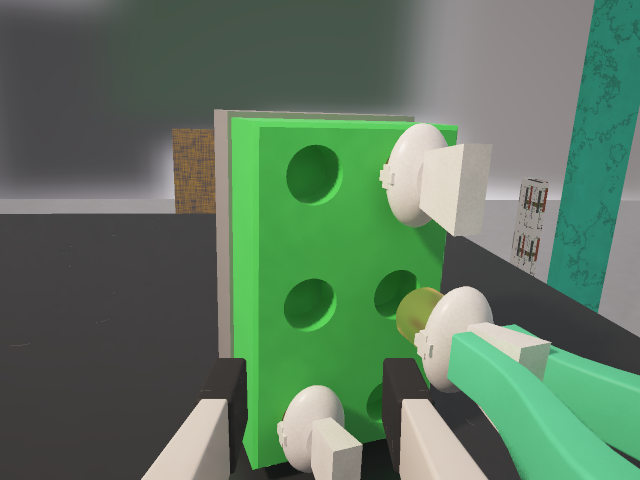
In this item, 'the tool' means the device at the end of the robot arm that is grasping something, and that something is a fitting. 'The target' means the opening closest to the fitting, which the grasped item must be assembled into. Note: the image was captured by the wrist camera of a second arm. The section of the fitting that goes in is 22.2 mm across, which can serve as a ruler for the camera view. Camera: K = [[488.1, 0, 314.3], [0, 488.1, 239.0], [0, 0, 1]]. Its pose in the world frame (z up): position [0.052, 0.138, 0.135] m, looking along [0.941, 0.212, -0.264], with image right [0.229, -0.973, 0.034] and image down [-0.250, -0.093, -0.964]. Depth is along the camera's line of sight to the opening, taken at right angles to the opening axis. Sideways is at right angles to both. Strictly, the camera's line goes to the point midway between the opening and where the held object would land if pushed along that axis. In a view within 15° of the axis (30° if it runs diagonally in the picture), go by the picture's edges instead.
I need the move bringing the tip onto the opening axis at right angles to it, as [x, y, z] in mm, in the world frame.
[1.0, -1.5, -0.3]
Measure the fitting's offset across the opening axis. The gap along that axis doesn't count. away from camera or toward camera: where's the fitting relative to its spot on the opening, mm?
toward camera, 1.6 mm
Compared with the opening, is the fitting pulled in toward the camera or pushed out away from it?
Pulled in
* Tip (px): (418, 312)
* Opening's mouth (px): (397, 294)
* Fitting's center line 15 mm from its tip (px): (441, 329)
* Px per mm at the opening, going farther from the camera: 1.9
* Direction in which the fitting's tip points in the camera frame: [-0.37, -0.28, 0.89]
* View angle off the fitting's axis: 42°
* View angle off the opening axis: 38°
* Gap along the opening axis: 19.5 mm
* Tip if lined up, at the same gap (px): (422, 312)
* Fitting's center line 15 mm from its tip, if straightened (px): (441, 328)
